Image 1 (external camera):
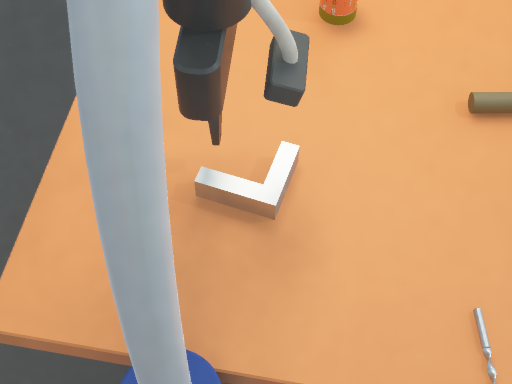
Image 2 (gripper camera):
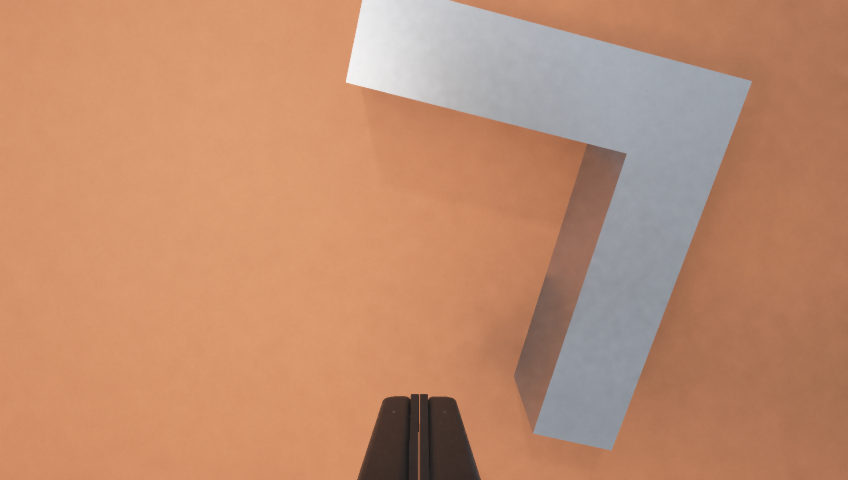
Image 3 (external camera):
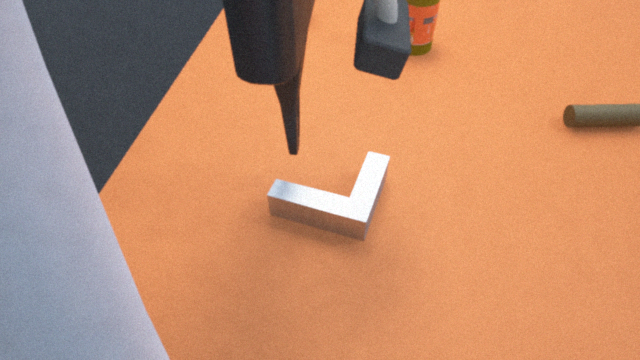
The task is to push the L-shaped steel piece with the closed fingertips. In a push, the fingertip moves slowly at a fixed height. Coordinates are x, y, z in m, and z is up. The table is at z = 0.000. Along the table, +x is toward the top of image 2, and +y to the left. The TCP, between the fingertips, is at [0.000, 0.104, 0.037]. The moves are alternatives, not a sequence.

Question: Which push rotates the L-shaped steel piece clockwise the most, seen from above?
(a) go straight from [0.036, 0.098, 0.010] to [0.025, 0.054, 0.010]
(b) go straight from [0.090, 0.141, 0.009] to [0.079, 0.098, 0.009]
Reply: (b)

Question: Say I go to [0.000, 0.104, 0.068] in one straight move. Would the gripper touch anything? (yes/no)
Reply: no

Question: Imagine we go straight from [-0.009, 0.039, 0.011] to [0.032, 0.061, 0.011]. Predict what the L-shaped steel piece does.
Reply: It slides, and turns clockwise by about 15° (seen from above).

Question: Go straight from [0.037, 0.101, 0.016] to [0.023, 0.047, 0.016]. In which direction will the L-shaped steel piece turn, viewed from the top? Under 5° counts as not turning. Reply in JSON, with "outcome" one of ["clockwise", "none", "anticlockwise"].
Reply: {"outcome": "anticlockwise"}

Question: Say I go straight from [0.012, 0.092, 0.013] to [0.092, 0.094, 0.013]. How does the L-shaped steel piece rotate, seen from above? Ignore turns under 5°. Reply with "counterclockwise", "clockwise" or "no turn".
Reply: clockwise

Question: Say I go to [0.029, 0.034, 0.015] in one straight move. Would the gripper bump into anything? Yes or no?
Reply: Yes
